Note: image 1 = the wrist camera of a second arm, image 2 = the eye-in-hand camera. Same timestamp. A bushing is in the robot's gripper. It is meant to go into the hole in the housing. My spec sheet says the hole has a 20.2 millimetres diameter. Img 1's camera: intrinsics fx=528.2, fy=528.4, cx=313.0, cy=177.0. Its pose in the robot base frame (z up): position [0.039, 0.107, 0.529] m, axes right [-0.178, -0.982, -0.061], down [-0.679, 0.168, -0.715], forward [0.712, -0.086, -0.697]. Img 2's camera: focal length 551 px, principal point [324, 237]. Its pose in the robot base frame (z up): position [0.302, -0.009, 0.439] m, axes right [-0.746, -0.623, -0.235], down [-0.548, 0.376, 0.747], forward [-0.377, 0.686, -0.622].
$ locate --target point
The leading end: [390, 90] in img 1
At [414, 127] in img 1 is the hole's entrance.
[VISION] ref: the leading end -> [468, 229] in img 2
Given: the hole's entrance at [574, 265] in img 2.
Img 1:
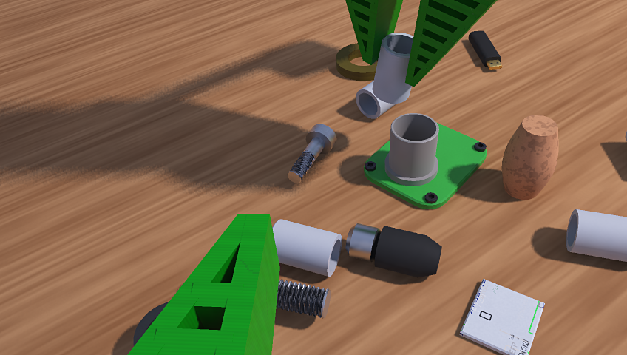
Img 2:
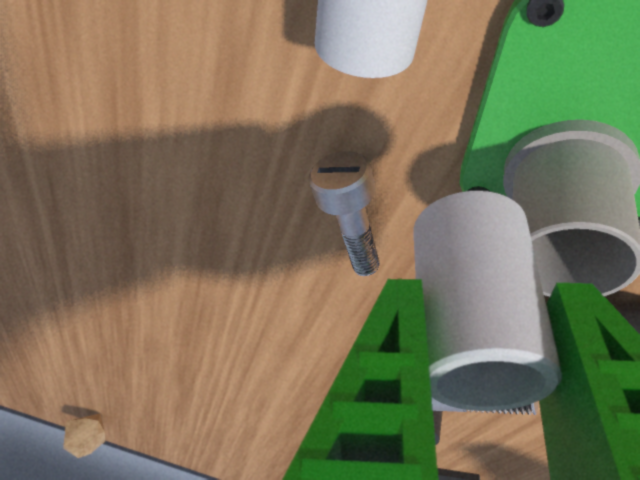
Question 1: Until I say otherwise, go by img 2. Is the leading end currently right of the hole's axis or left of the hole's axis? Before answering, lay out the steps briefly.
Leading end at [468, 229], hole at [574, 265]
Gap along the axis ≈ 5.9 mm
Pushed straight in, it lands at [471, 204]
Its miss has a component of 104.0 px left
Scale that way ≈ 5.86 px/mm
Offset = 104.0 / 5.86 = 17.7 mm
So: Left

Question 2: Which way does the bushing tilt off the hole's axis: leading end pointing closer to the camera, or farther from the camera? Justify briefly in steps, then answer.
If it were straight, the bushing would be seen about 48° from end-on
It's seen about 50° from end-on
Its rear end leans 50 - 48 = 2° farther from the camera, so its leading end points closer to the camera
So: Closer

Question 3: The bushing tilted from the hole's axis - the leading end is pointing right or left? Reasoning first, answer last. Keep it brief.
Leading end at [468, 229]
20 mm back along its center line: [482, 333]
If it were straight, that would be at [459, 329]
The difference has a component of 23.2 px right
At about 7.02 px/mm, that's 23.2 / 7.02 = 3.3 mm
Its rear end leans asin(3.3 / 20) = 9° that way, so its leading end points left
So: Left

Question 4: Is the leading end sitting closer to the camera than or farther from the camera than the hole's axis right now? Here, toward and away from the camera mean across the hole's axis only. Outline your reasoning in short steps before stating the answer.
Img 2: leading end at [468, 229], hole at [574, 265]
Img 1: leading end at [390, 90], hole at [414, 127]
Let g be the gap along the axis, d the offset away from img 2's camera, and s the offset to the right in img 2
s ≈ -17.7 mm
In img 2 it looks -6.6 mm out along the axis: 0.78 g + 0.63 d + 0.06 s = -6.6
In img 1 it looks 17.1 mm out along the axis: 0.78 g - 0.61 d - 0.15 s = 17.1
Solving: g = 5.9 mm, d = -16.1 mm
So: Closer
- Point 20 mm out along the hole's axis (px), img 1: [417, 92]
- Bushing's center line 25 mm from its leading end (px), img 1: [400, 49]
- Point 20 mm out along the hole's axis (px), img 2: [580, 360]
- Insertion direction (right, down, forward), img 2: [0.23, -0.75, 0.62]
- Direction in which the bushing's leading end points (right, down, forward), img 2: [0.06, -0.77, 0.64]
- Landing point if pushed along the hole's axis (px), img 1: [390, 100]

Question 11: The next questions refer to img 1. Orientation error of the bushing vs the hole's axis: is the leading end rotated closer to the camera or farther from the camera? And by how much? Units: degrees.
Farther, 5°

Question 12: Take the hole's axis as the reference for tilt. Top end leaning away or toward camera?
toward

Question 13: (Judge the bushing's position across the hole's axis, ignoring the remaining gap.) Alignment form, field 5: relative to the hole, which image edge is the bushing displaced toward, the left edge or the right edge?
Left edge
